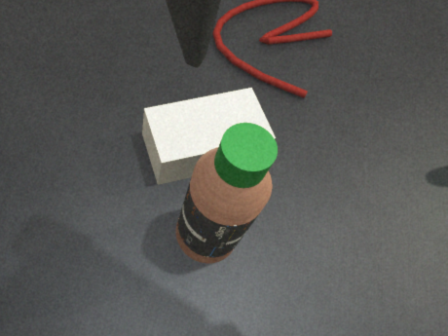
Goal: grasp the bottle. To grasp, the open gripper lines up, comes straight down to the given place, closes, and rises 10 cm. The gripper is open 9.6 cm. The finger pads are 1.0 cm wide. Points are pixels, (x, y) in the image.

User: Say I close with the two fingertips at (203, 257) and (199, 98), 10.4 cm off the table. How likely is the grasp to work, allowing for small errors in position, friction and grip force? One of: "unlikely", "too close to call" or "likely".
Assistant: unlikely
